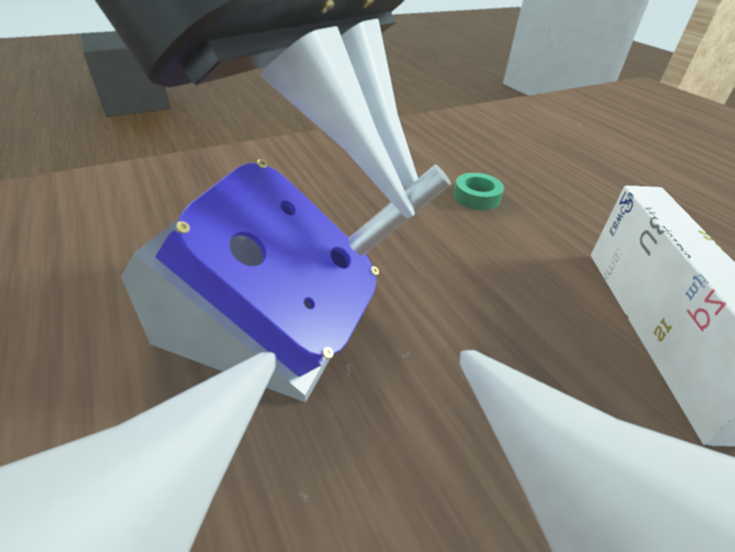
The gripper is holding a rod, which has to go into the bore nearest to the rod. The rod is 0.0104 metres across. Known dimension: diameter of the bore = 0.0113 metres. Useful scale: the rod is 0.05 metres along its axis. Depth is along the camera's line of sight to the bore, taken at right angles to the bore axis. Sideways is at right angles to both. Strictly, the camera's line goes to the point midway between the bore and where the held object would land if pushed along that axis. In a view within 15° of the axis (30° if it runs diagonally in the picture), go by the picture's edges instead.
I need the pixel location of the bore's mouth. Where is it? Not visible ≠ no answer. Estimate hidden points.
(341, 257)
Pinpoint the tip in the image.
(356, 246)
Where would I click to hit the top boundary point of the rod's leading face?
(349, 237)
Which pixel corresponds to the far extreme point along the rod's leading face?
(359, 243)
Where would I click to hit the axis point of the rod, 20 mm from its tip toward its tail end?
(388, 219)
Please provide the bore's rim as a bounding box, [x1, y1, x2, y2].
[331, 246, 350, 268]
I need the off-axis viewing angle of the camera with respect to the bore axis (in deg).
47
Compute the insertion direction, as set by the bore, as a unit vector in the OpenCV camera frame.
[-0.61, 0.43, 0.67]
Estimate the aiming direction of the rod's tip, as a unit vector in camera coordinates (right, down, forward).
[-0.71, 0.56, 0.43]
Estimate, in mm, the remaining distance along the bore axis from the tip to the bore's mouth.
10.9 mm
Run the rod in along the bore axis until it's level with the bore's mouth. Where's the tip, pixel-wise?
(342, 257)
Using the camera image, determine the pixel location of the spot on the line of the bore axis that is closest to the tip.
(354, 246)
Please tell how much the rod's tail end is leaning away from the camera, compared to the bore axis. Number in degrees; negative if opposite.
17
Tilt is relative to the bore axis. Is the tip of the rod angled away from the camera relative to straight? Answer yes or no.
no
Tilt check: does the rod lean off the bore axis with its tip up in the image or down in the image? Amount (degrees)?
1° down
